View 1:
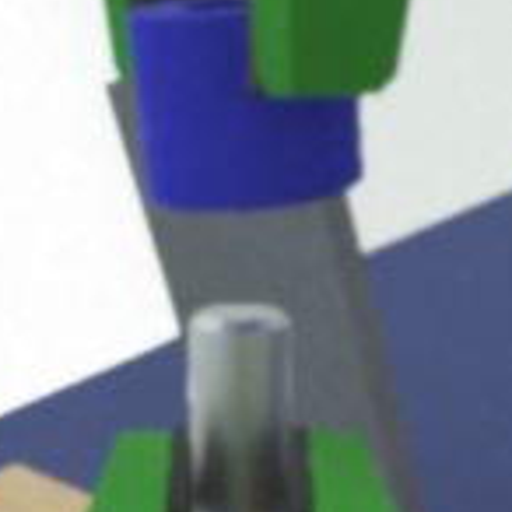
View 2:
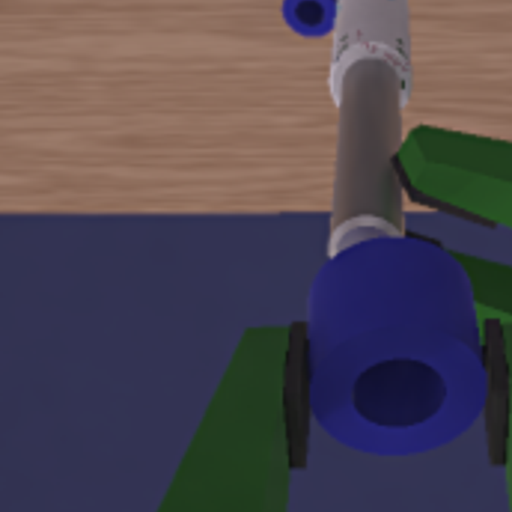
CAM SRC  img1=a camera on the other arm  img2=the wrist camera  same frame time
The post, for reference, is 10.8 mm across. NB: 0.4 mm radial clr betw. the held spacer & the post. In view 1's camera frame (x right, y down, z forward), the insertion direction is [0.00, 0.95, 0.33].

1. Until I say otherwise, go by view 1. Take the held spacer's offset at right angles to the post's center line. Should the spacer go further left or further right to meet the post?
left

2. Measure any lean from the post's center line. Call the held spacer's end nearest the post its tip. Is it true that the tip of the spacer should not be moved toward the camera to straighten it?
No

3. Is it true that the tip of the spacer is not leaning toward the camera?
Yes

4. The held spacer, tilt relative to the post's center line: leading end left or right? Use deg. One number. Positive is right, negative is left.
5

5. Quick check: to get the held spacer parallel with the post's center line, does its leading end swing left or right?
left

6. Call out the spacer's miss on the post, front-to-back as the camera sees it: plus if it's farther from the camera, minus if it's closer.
-2.9 mm

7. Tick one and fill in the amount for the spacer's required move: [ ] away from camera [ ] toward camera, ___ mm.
Away from camera, 2.9 mm

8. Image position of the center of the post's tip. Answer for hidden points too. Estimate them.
(240, 312)

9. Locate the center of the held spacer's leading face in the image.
(256, 186)

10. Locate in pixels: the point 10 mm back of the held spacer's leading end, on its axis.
(247, 84)

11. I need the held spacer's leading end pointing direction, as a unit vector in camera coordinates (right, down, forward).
[0.09, 0.90, 0.42]

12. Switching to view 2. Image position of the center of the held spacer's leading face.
(390, 302)

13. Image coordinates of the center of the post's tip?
(366, 253)

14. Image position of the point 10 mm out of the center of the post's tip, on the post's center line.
(366, 290)

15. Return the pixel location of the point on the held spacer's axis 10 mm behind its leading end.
(395, 352)

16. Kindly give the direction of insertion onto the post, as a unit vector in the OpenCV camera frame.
[-0.03, -0.62, 0.79]

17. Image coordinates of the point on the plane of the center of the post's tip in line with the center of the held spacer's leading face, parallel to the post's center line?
(390, 253)

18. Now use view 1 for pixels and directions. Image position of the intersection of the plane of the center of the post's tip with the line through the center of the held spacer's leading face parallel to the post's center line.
(255, 317)
